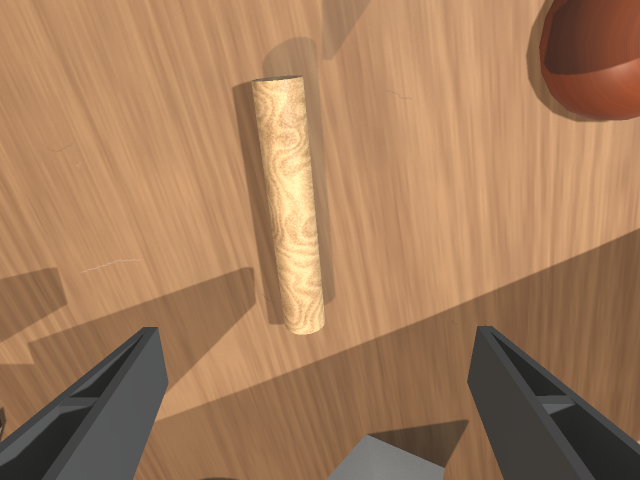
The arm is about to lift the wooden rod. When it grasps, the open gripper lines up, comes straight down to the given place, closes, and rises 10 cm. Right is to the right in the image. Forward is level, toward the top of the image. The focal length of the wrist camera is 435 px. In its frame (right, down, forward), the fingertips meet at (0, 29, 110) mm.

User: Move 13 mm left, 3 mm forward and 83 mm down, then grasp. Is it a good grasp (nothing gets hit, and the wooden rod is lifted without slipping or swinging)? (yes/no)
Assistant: no
